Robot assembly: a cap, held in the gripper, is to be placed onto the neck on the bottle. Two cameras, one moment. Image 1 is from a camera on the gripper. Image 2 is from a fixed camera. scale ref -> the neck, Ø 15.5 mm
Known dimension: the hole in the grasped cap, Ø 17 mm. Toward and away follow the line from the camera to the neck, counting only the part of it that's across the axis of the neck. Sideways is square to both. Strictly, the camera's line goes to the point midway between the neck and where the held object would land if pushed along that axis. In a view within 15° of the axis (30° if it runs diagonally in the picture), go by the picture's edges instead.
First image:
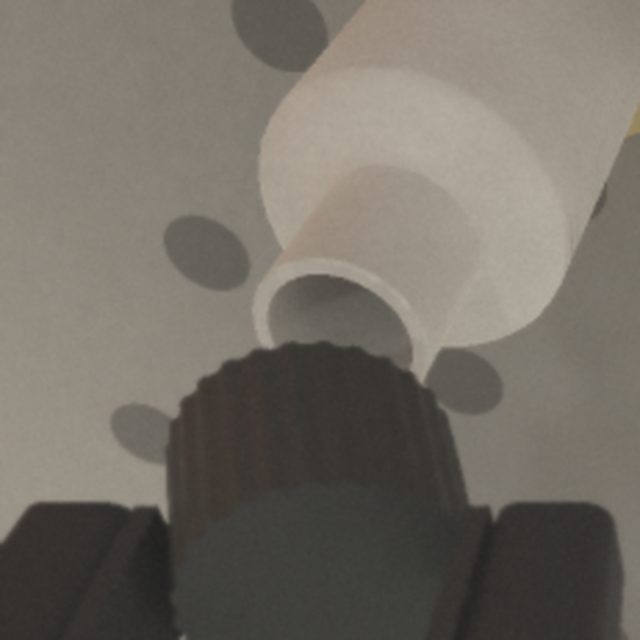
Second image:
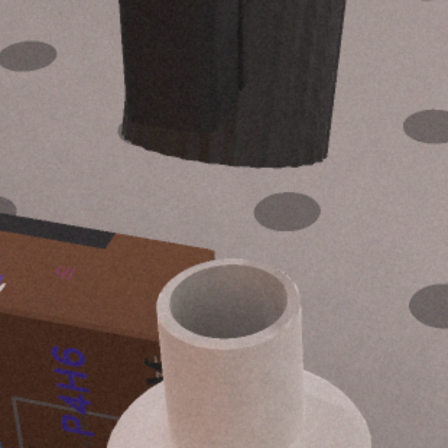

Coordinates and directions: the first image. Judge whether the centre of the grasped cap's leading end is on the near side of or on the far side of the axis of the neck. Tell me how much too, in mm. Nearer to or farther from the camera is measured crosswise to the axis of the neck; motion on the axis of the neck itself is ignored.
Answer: 3.0 mm to the near side

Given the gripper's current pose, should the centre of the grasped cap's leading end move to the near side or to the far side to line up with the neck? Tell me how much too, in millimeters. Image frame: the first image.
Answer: 3.0 mm to the far side
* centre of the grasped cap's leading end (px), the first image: [315, 455]
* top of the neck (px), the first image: [340, 337]
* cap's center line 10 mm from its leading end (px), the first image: [326, 536]
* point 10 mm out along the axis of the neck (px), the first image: [300, 404]
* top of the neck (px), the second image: [228, 300]
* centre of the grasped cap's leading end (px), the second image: [225, 143]
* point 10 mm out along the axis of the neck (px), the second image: [223, 226]
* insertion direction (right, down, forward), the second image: [0.00, 0.81, 0.59]
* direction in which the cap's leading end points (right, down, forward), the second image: [-0.13, 0.97, 0.23]
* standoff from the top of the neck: 17.5 mm
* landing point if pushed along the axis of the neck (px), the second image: [233, 276]
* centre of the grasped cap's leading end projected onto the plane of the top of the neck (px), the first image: [385, 333]

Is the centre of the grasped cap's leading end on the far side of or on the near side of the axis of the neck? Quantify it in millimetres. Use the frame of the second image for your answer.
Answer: 4.1 mm to the far side

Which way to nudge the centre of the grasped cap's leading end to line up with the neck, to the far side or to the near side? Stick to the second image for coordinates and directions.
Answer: near side
